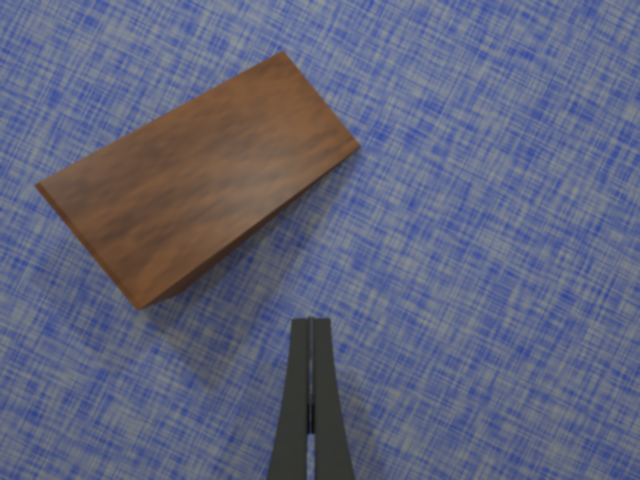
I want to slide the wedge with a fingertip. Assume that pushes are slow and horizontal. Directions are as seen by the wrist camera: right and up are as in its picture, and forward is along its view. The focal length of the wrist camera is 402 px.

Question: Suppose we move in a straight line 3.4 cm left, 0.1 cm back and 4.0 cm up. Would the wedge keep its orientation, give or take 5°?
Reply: Yes.
